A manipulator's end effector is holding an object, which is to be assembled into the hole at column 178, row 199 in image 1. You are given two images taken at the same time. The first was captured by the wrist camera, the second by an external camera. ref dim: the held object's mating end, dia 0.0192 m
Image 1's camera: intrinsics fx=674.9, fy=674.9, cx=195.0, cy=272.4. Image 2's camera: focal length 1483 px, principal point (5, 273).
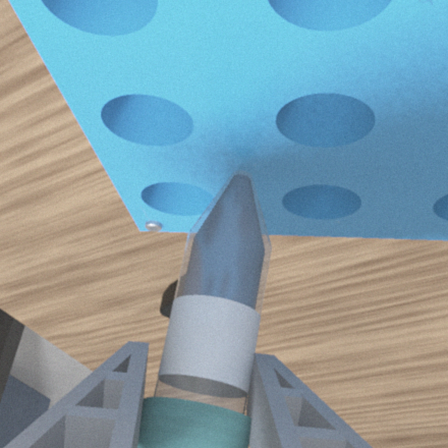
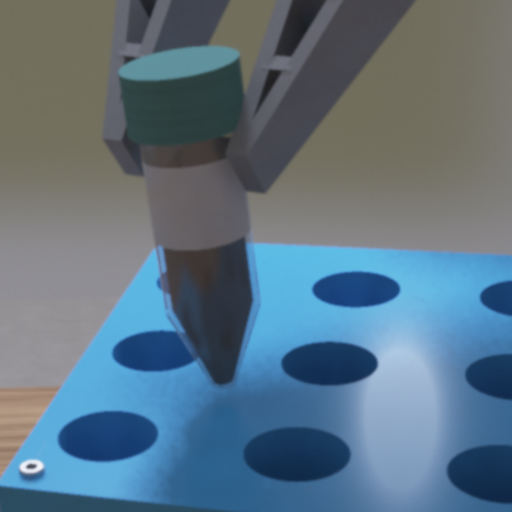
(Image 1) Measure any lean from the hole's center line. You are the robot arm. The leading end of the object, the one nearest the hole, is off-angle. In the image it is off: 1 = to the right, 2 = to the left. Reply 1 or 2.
1
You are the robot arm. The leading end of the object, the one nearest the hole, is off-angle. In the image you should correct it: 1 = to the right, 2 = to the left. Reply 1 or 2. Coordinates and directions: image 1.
2
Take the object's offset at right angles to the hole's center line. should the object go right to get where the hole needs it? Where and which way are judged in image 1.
no
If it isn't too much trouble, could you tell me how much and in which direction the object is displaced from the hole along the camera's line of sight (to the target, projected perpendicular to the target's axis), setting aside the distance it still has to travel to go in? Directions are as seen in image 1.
22.9 mm toward the camera
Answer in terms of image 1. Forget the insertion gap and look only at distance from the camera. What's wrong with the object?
Too close to the camera.
